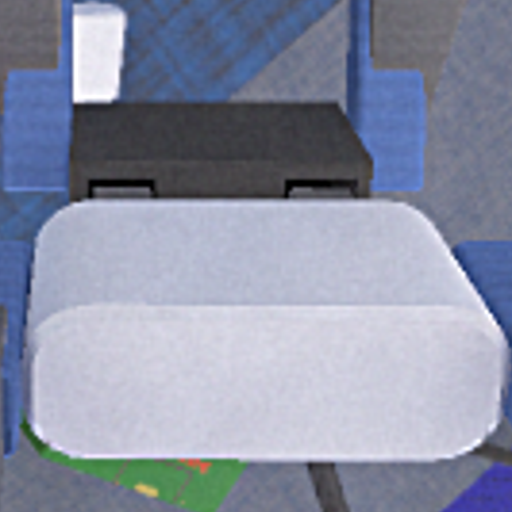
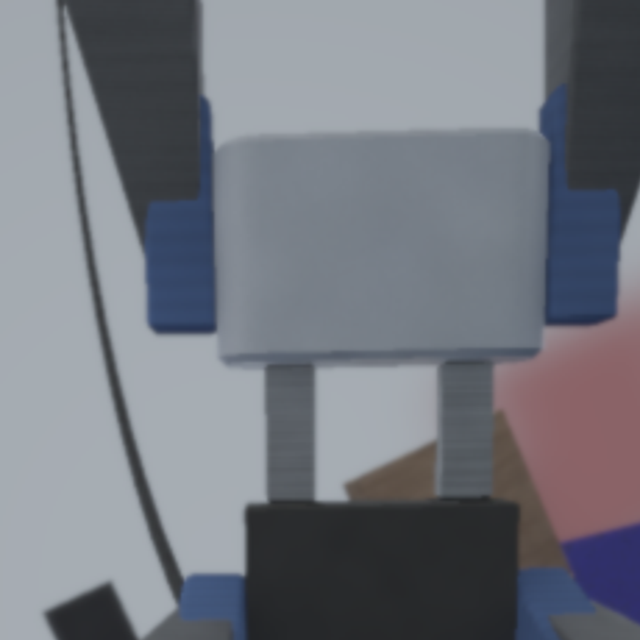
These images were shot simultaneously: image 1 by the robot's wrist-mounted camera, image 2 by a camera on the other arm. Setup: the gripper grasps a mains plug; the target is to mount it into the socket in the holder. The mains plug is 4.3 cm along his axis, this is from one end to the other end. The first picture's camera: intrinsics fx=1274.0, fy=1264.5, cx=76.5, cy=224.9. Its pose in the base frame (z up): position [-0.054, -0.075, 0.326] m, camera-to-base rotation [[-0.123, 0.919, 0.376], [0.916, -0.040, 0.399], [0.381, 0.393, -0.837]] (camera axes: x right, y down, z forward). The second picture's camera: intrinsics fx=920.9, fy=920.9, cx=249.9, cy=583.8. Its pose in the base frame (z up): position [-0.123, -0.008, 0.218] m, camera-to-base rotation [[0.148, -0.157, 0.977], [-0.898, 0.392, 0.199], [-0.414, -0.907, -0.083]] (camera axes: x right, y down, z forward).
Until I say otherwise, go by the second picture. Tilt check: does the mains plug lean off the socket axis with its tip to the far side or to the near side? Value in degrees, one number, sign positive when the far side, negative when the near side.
0

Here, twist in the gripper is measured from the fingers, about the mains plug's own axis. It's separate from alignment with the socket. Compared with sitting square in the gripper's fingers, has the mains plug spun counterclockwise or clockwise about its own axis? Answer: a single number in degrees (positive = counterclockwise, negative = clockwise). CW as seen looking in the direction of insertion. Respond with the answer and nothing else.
0

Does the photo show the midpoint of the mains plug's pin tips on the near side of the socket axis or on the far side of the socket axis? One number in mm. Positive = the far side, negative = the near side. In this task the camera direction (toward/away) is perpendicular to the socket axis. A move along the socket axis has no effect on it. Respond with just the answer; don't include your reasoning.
0
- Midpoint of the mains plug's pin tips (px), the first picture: (220, 203)
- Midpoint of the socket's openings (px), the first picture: (220, 202)
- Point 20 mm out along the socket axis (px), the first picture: (237, 275)
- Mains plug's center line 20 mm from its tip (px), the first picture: (237, 276)
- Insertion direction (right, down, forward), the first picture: [0.02, -0.38, 0.93]
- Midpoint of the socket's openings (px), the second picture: (377, 501)
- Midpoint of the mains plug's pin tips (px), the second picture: (377, 500)
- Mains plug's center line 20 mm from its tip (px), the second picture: (377, 340)
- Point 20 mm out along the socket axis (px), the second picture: (377, 341)
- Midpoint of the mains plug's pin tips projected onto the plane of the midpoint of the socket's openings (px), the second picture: (377, 501)
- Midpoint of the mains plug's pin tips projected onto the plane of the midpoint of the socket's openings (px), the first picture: (220, 202)
